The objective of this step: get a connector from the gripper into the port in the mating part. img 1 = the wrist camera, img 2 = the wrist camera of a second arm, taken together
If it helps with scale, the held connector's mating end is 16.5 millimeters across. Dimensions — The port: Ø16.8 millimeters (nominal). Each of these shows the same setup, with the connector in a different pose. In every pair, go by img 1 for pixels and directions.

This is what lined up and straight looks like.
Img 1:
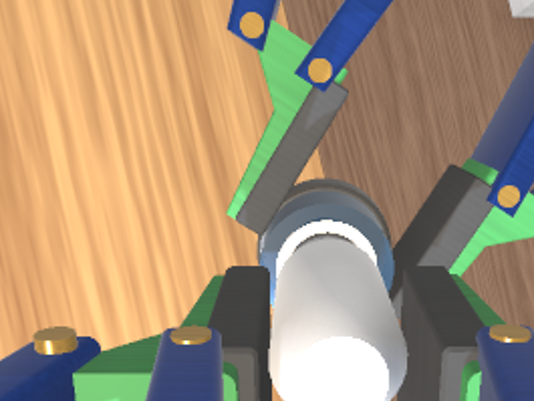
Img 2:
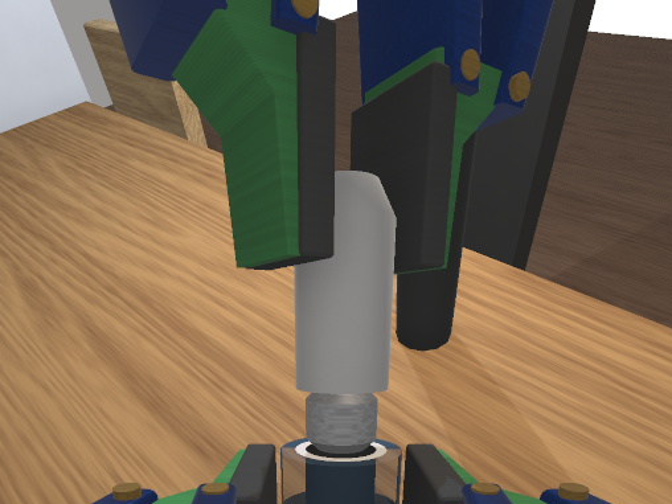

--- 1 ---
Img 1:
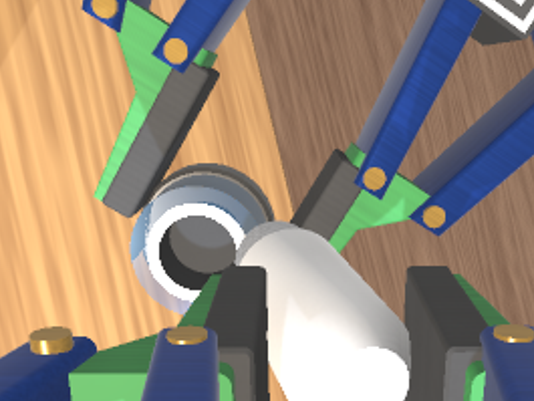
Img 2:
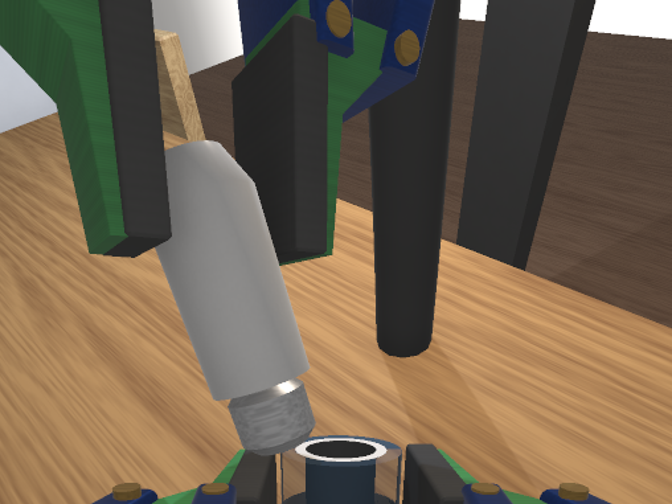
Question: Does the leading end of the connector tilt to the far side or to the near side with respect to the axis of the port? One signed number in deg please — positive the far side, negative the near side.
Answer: 0
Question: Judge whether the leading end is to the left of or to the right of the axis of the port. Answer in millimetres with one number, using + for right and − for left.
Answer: 14.7
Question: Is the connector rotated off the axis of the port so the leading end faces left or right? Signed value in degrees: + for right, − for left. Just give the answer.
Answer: -17
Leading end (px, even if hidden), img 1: (271, 255)
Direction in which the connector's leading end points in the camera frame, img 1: [-0.29, -0.44, 0.85]
